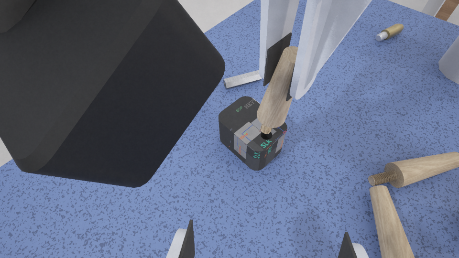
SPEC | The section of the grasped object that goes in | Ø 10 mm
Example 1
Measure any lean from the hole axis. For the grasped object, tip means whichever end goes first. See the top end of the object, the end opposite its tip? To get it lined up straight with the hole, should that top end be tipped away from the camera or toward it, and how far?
Away from the camera, 4 degrees.
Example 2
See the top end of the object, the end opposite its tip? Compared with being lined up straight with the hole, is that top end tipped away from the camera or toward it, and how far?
Toward the camera, 4 degrees.
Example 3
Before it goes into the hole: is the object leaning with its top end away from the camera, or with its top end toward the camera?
toward
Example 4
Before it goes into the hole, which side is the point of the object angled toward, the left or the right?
It's angled toward the left.
